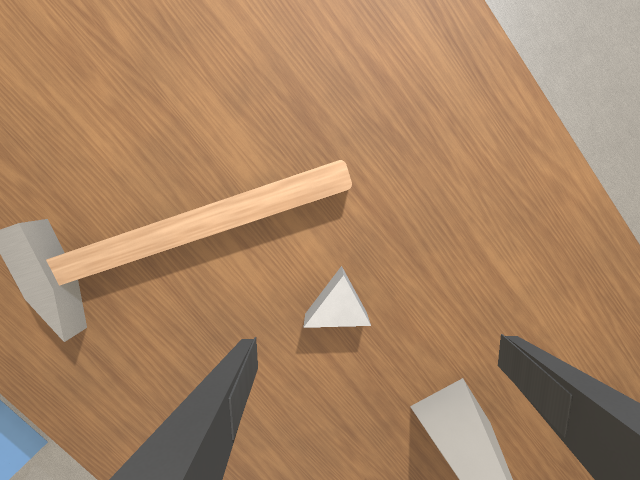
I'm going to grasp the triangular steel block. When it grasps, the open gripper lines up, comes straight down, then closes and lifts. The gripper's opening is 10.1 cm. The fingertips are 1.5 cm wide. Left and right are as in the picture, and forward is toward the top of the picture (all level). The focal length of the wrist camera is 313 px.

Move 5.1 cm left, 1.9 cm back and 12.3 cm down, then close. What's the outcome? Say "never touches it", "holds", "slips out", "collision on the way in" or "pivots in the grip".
collision on the way in

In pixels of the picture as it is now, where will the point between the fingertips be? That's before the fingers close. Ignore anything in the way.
(287, 290)

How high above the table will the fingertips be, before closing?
0.7 cm
